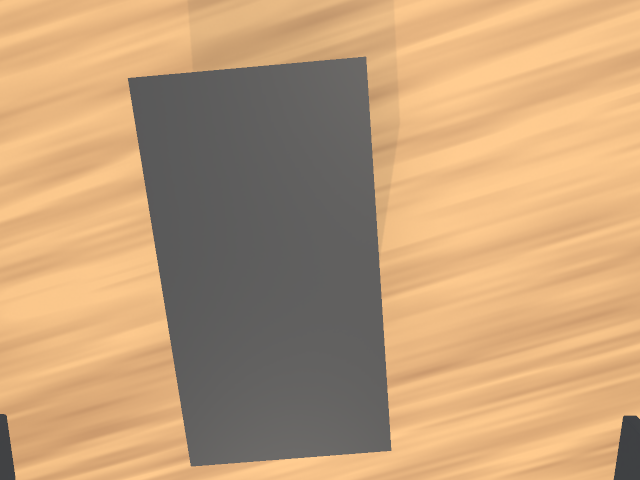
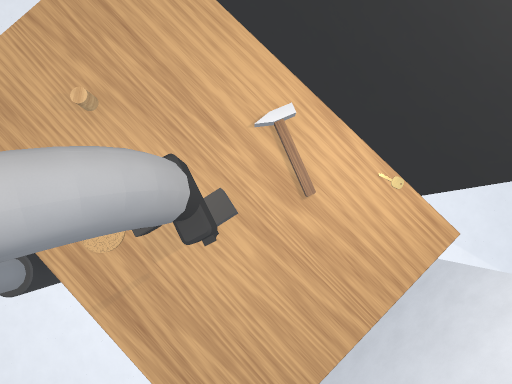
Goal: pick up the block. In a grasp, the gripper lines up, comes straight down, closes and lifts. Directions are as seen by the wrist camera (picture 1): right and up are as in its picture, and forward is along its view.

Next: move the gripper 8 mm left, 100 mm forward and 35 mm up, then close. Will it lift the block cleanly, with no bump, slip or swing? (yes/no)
yes

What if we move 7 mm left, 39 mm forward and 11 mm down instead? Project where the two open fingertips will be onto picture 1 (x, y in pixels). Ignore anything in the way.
(71, 433) and (500, 434)
